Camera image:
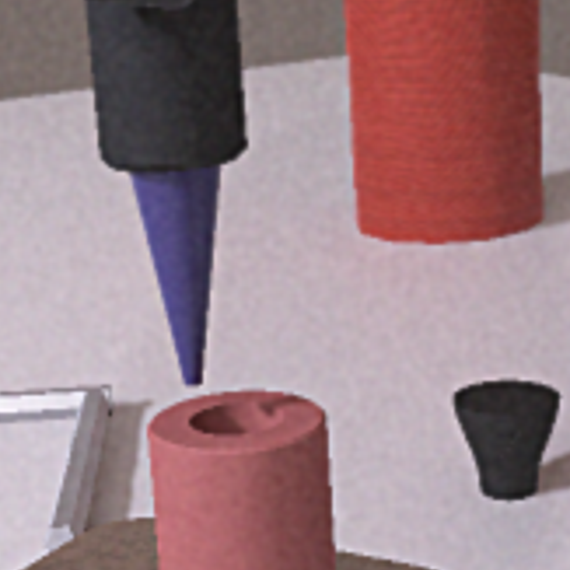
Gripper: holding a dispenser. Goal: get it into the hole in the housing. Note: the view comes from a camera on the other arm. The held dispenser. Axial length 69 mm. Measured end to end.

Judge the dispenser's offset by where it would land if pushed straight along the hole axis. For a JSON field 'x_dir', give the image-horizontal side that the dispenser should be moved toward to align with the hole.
right
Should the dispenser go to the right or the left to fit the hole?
It should go to the right.
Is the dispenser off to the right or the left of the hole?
It's off to the left.
